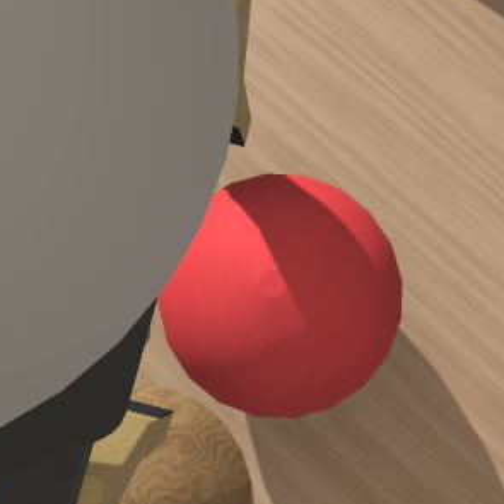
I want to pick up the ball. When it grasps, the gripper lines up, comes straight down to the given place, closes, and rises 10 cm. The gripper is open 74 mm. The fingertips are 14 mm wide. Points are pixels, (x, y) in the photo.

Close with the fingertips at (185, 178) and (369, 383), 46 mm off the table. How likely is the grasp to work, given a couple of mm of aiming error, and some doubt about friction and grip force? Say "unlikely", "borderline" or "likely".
borderline
